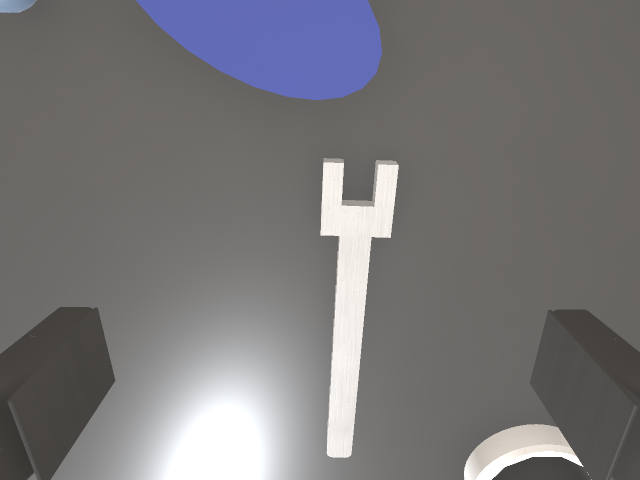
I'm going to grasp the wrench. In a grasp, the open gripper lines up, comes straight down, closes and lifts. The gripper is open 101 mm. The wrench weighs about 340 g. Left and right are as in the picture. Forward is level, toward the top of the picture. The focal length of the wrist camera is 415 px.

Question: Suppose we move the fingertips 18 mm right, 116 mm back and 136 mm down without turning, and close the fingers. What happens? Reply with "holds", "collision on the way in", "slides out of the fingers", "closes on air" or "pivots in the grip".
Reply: holds

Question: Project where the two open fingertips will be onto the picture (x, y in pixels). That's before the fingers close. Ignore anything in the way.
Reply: [271, 361] and [428, 362]

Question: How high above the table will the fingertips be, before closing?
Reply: 5 mm

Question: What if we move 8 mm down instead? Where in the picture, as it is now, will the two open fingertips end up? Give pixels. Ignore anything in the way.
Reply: [122, 326] and [523, 328]

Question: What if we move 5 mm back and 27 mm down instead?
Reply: [154, 301] and [491, 303]

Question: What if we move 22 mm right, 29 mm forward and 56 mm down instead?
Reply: [237, 169] and [543, 170]
